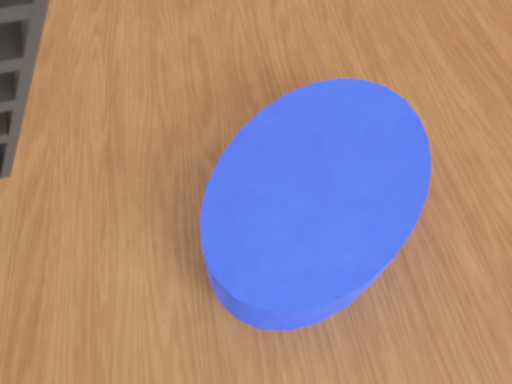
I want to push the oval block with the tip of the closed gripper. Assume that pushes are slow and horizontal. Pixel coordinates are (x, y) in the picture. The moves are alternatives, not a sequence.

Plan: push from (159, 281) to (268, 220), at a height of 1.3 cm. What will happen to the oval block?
It slides along with almost no turn.

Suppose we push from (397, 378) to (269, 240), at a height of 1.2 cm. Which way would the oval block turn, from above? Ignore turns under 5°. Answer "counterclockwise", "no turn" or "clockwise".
clockwise

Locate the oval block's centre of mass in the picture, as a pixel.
(316, 193)

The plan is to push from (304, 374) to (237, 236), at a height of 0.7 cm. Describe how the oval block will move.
It slides, and turns clockwise by about 25° (seen from above).

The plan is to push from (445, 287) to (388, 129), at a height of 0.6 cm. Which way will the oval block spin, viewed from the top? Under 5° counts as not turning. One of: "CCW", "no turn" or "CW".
CCW

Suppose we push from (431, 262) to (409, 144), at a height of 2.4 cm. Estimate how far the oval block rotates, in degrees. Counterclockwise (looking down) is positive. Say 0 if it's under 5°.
18

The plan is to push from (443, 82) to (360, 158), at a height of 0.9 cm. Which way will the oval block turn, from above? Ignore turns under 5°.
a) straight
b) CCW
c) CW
a

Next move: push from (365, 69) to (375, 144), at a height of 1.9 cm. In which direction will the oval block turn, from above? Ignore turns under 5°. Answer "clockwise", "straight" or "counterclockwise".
clockwise
